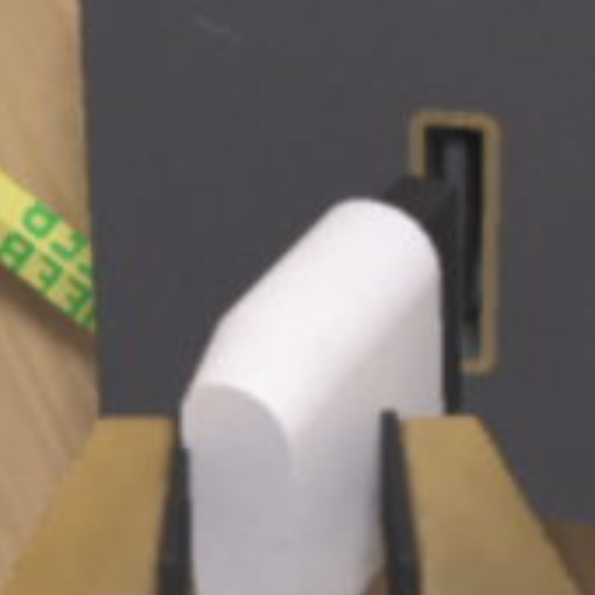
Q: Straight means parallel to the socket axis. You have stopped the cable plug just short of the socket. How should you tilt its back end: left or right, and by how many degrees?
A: Right, 12°
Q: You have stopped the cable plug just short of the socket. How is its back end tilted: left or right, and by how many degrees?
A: Left, 12°
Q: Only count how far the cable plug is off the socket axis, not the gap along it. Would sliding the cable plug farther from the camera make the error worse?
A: Yes
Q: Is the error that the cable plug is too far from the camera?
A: Yes
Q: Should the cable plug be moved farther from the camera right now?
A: No
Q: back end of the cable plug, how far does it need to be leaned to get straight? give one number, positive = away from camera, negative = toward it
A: -10°
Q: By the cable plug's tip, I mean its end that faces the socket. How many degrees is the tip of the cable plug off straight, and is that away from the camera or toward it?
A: 10°, toward the camera
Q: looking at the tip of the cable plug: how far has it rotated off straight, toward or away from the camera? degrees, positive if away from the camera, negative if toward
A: -10°
